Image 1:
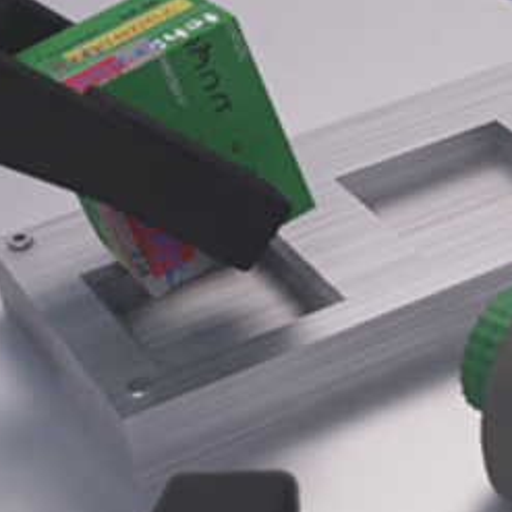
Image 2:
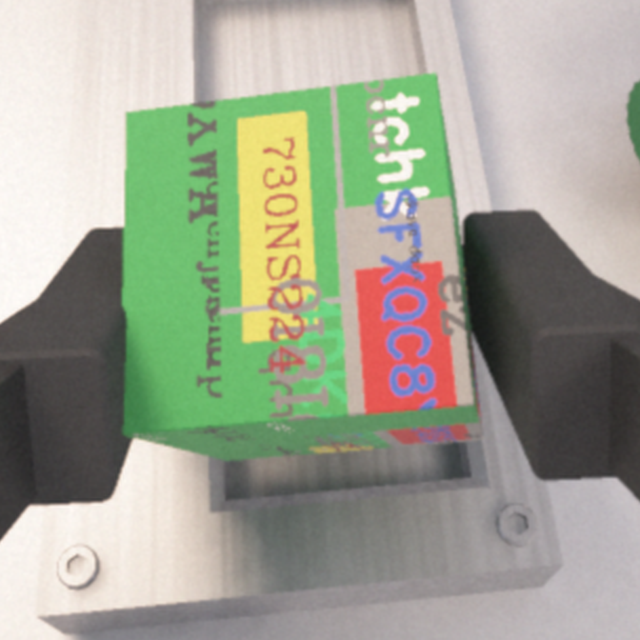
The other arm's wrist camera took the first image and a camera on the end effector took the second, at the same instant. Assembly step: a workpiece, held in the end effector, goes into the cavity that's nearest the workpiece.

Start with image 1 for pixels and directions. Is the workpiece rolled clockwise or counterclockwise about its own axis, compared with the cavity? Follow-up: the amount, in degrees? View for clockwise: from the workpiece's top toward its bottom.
Clockwise, 2°
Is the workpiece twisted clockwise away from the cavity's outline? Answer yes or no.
Yes
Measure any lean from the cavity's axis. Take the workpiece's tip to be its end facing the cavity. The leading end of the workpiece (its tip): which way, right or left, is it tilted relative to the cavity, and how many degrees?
Right, 14°
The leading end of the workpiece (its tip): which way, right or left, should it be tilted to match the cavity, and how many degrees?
Left, 14°
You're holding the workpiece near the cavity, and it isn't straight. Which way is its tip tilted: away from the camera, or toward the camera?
toward
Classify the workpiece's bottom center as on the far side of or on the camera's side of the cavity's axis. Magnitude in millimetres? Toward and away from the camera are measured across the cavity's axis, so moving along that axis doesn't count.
Camera's side, 0.8 mm
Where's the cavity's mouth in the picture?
(210, 287)
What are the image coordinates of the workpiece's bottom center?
(204, 223)
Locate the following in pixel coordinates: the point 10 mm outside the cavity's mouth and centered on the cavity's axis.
(203, 245)
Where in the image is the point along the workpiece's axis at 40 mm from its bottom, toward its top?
(117, 38)
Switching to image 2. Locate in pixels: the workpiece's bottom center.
(344, 321)
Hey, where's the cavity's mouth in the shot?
(338, 365)
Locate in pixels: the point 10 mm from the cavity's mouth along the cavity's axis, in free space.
(338, 339)
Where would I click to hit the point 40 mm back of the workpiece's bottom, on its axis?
(285, 246)
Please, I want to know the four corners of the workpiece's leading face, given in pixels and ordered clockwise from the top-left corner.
(221, 216), (455, 190), (484, 440), (227, 460)
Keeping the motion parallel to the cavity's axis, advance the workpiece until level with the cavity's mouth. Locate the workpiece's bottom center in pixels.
(344, 362)
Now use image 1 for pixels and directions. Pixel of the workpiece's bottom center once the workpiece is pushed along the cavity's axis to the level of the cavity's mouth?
(214, 288)
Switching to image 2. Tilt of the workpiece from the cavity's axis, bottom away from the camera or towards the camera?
Away
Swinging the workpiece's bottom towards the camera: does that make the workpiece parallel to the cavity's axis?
Yes
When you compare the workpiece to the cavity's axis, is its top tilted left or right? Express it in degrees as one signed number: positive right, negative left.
-9
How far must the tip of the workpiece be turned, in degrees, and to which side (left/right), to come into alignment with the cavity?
9 degrees, left
